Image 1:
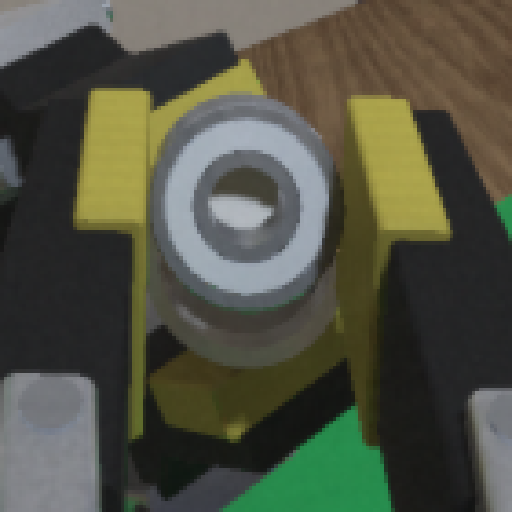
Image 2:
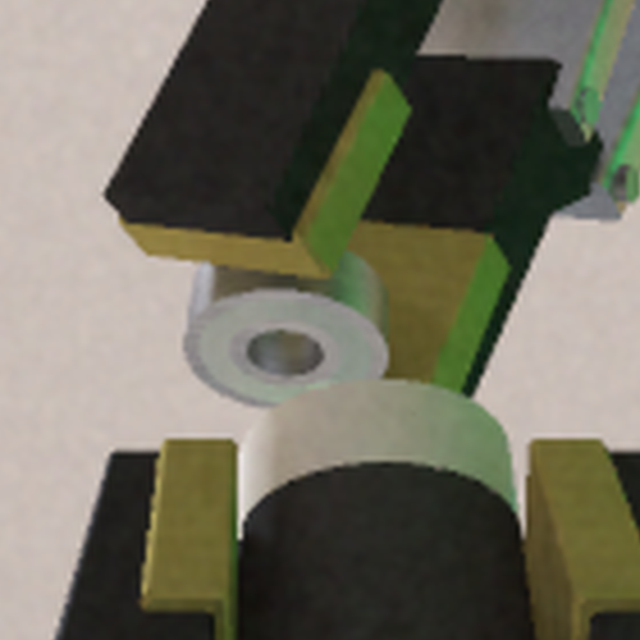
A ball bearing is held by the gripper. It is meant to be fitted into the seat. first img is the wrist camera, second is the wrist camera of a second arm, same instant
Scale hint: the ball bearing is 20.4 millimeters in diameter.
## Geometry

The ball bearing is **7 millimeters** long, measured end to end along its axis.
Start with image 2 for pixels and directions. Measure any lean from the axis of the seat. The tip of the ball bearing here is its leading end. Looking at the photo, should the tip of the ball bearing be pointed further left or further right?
It should be pointed further right.
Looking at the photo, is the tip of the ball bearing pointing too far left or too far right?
It's pointing too far left.
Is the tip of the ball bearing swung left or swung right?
It's swung left.
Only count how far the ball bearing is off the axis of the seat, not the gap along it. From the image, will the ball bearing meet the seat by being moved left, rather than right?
No
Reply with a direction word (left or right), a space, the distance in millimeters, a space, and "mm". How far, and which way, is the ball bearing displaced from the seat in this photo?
left 8.2 mm
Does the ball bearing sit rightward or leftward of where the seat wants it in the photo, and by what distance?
Leftward, 8.2 mm
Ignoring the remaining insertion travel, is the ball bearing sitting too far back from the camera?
Yes.
